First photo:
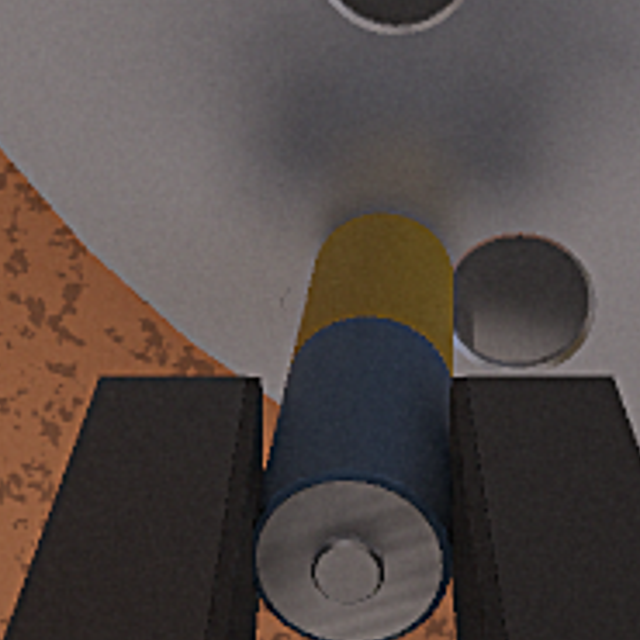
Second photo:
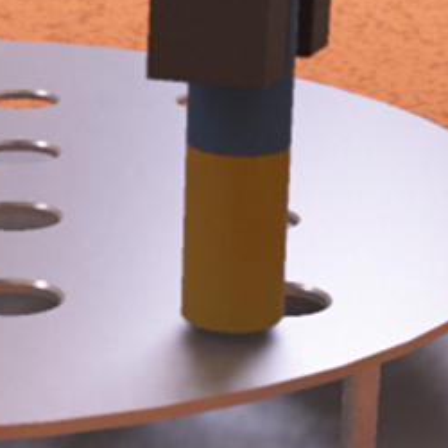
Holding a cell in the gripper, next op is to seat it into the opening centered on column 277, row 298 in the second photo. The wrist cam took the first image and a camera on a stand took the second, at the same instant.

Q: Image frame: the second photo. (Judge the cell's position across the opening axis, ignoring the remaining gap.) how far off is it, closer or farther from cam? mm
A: closer, 13 mm

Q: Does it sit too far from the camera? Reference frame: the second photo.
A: No.

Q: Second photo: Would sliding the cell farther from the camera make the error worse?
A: No

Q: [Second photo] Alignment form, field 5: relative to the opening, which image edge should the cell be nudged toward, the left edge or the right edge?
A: Right edge
